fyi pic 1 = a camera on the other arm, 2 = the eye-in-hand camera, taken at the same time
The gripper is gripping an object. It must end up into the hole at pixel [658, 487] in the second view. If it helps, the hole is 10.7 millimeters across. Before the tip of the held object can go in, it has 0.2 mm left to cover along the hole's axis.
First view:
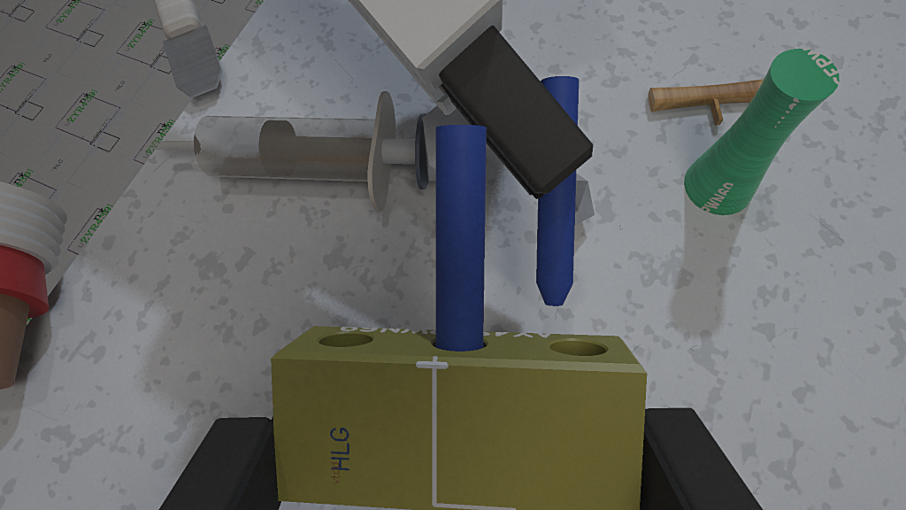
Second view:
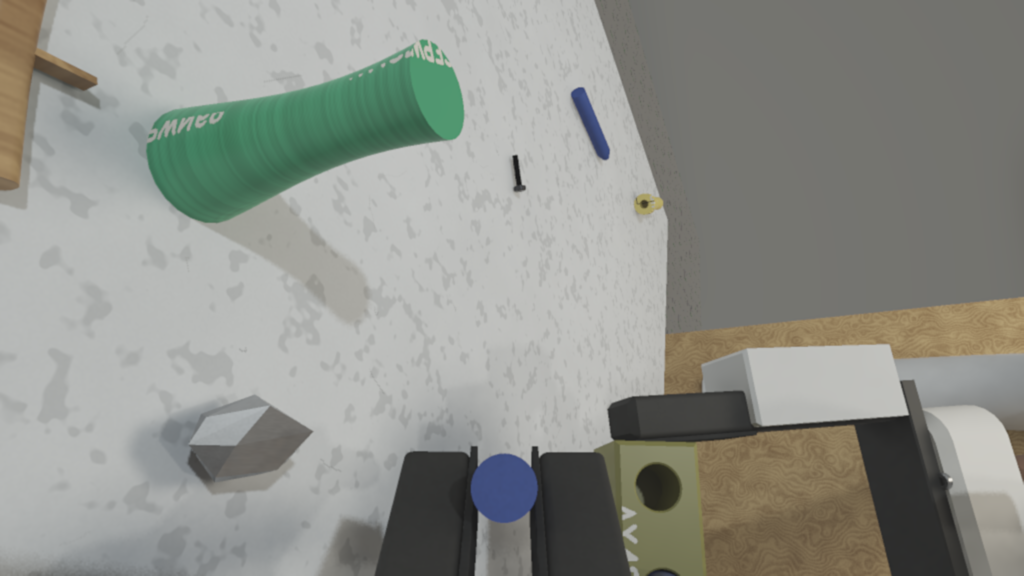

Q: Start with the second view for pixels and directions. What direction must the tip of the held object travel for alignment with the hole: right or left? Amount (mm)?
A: Right, 36 mm
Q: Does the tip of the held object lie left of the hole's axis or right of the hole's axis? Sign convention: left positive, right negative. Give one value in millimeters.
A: 36
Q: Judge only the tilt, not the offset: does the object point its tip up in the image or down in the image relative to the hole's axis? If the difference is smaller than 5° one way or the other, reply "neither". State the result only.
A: neither
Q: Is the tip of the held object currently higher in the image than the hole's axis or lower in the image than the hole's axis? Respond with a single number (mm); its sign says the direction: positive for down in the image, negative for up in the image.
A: 1
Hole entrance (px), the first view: [577, 346]
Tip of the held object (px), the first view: [553, 304]
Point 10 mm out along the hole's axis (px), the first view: [579, 295]
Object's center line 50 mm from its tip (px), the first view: [559, 107]
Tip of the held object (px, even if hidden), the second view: [504, 491]
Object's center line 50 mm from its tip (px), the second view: [504, 488]
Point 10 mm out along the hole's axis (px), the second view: [670, 486]
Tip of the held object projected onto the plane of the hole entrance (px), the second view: [504, 491]
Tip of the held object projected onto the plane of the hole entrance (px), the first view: [553, 305]
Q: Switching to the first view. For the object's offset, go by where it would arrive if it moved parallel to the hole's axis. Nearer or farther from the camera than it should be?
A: farther
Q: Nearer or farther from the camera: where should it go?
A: nearer
